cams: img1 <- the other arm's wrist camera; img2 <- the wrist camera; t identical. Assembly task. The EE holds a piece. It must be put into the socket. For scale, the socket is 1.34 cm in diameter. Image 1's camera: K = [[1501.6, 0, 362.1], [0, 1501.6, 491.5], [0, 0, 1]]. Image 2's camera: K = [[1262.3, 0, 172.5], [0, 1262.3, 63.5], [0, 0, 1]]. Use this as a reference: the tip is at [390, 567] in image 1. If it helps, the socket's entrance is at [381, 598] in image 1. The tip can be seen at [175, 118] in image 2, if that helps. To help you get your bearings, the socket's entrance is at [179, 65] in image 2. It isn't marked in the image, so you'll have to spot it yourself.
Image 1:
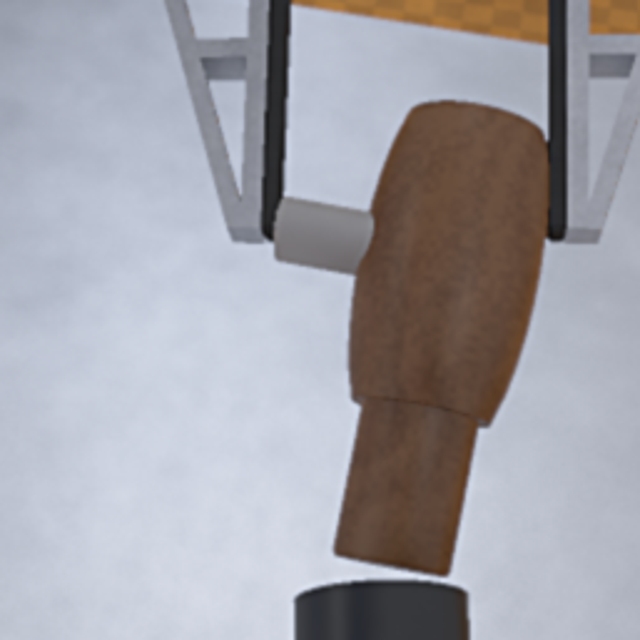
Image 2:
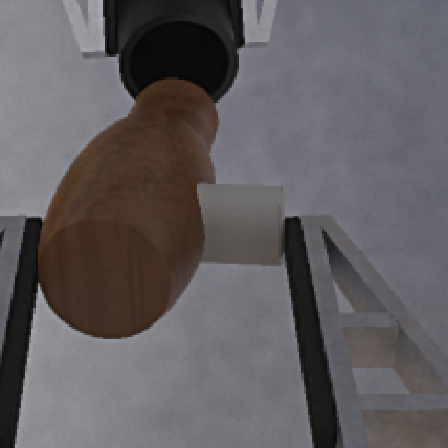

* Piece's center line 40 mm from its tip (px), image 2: [112, 260]
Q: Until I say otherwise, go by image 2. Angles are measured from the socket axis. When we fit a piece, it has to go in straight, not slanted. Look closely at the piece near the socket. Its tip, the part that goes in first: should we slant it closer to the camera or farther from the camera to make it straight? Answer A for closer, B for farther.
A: A
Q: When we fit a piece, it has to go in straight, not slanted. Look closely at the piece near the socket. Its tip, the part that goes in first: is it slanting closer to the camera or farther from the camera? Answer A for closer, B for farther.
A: B
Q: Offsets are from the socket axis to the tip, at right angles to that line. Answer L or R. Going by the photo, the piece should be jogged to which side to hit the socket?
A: R
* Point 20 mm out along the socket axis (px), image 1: [374, 394]
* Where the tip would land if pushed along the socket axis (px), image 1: [391, 610]
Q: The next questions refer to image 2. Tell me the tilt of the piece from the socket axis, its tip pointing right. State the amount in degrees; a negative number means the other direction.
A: 12
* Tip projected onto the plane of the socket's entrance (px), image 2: [173, 100]
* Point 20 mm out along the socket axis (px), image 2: [190, 149]
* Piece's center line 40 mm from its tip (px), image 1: [468, 168]
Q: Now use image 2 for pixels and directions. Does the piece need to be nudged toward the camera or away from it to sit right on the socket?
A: Toward it
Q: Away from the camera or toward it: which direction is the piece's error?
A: Away from the camera.
